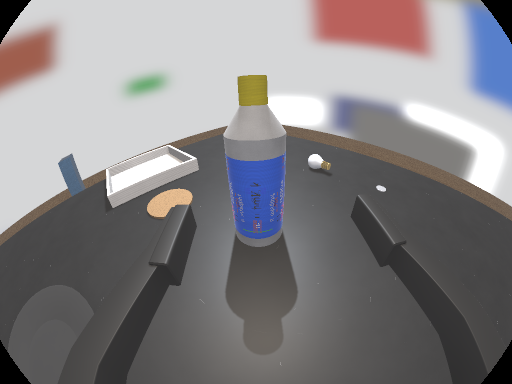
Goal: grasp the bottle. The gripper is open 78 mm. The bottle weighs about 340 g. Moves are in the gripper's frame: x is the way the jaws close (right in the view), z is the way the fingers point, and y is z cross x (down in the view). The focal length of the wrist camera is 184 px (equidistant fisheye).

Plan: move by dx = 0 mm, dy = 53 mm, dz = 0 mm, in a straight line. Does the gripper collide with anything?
No.
